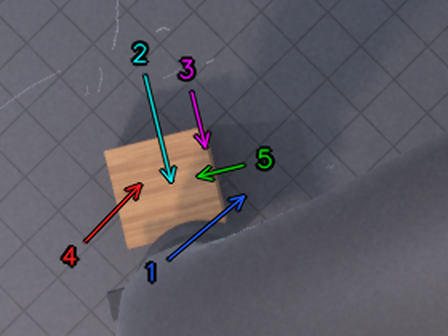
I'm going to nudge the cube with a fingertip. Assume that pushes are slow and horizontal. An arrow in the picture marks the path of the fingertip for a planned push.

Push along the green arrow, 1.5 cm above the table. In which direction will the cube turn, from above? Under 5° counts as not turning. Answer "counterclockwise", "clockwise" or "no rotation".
no rotation
